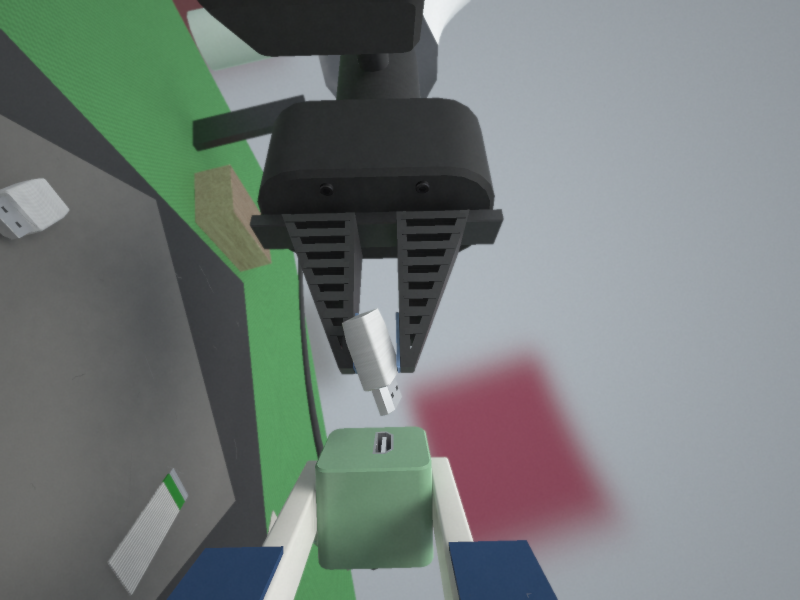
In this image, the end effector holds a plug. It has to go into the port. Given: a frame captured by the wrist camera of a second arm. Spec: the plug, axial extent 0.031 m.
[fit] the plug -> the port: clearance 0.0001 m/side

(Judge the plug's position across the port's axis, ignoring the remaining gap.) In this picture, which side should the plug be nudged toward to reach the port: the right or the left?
It should be nudged toward the left.
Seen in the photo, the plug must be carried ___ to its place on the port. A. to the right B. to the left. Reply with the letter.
B
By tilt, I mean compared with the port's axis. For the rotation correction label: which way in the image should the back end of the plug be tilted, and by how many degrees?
Right, 18°
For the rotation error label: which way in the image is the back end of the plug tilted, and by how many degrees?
Left, 18°
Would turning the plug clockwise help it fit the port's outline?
No.
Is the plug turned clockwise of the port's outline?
Yes.
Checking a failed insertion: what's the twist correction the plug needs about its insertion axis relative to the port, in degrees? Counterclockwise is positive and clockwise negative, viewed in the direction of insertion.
14°
